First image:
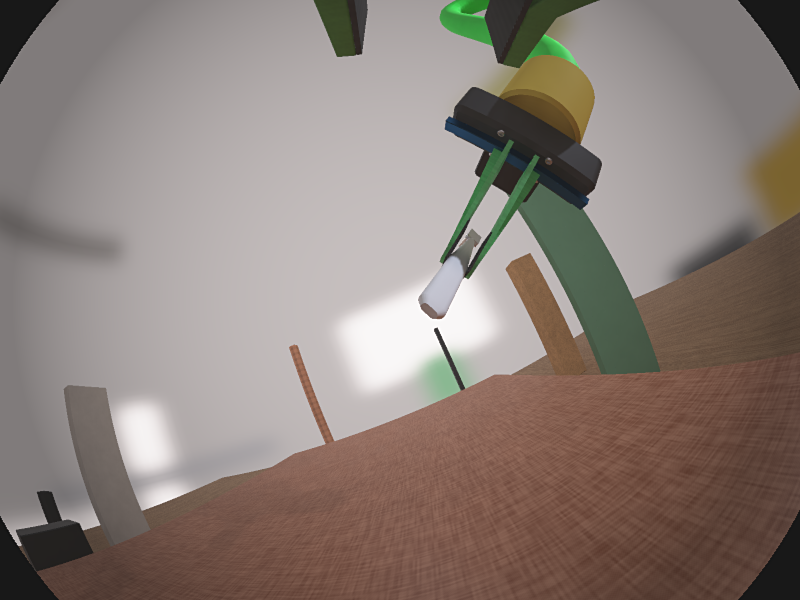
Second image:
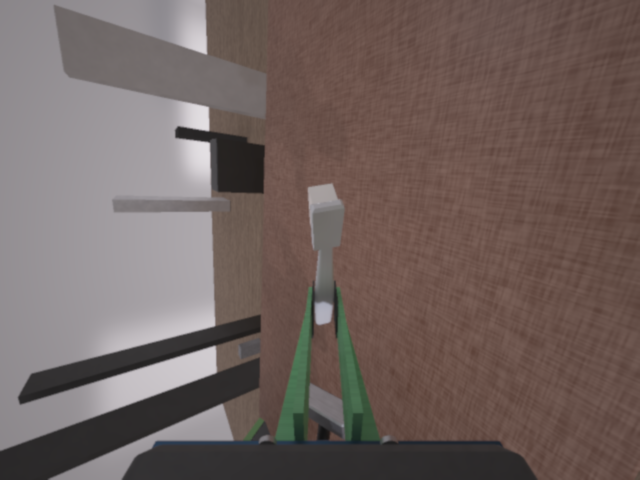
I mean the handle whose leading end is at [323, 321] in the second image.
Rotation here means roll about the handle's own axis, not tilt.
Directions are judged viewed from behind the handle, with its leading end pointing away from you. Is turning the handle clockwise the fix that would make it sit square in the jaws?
yes
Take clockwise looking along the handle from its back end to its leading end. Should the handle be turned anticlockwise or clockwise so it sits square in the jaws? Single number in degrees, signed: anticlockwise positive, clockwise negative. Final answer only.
-13
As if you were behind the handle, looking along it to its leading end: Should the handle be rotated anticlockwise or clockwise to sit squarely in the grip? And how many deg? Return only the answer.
13° clockwise
